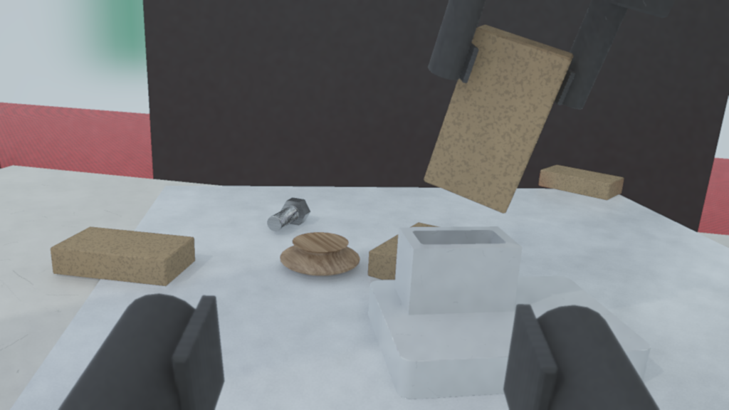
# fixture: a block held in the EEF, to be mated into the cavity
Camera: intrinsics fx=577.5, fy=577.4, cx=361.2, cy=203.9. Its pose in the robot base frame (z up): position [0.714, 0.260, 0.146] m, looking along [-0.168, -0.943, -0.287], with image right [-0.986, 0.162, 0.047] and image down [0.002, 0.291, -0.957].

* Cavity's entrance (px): [458, 236]
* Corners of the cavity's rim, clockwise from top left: [411, 230], [492, 229], [507, 243], [421, 244]
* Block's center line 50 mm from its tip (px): [506, 90]
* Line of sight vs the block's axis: 68.0°
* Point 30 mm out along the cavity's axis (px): [464, 177]
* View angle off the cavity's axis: 70.8°
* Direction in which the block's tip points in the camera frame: [-0.25, 0.86, 0.45]
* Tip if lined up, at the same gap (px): [463, 188]
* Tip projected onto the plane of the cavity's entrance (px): [462, 241]
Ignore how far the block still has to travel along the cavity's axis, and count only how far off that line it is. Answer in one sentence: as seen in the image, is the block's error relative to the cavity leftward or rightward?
Its error is rightward.
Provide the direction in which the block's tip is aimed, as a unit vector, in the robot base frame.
[0.18, -0.21, -0.96]
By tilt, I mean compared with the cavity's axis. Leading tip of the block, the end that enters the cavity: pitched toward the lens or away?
Away
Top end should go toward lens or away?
away
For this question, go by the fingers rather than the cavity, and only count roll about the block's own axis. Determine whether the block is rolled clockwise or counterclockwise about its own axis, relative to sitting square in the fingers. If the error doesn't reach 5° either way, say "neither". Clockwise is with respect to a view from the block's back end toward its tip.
Clockwise
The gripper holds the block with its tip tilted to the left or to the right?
The tip is tilted to the left.
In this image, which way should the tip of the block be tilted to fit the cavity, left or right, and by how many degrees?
Right, 13.8 degrees
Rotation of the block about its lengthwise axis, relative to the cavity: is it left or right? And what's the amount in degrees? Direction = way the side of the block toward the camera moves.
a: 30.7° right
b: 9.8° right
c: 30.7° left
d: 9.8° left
c
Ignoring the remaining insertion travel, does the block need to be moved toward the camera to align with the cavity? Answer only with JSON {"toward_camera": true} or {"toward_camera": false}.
{"toward_camera": false}
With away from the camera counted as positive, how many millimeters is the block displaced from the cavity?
-6.6 mm
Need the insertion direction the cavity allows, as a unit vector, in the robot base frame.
[0.00, 0.00, -1.00]
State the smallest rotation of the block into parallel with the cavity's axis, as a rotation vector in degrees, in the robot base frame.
[12, 10, 0]
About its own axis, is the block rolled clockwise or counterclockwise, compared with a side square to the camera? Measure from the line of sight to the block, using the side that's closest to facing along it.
Clockwise
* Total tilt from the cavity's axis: 16.0°
